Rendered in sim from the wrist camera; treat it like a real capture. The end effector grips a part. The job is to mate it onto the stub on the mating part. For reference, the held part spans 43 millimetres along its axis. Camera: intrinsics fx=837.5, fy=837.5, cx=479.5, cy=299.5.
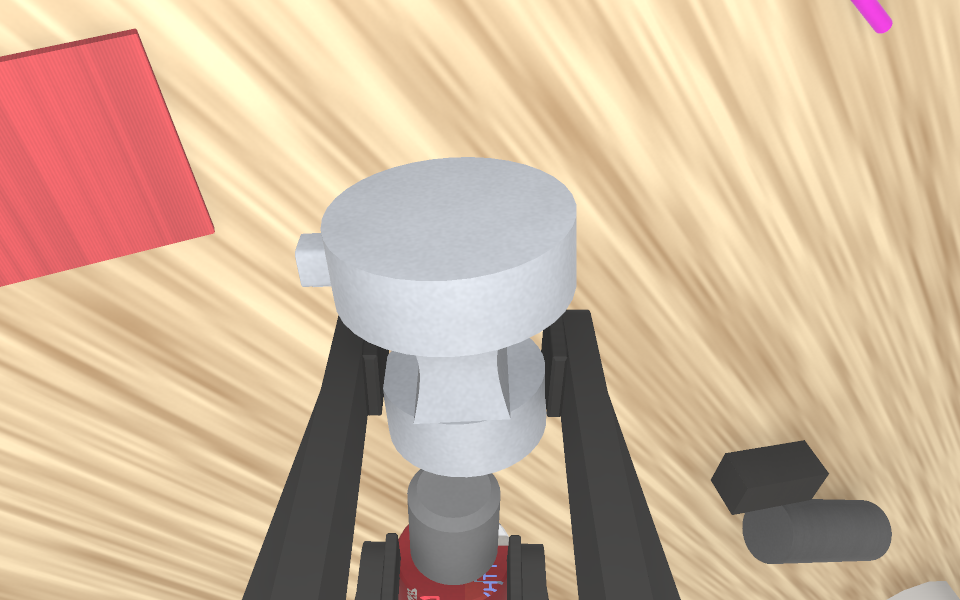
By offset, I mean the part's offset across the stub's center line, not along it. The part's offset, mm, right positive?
2.6 mm

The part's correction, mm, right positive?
-2.6 mm

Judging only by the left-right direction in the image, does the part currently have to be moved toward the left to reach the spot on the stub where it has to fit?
Yes

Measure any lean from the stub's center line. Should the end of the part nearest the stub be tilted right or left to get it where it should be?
left

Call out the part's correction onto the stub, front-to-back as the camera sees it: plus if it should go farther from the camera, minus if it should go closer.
+5.3 mm

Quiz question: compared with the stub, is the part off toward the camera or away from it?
Toward it

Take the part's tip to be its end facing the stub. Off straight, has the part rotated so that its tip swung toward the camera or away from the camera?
Toward the camera

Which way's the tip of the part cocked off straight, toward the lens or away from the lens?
Toward

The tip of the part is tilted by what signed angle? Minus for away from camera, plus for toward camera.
+5°
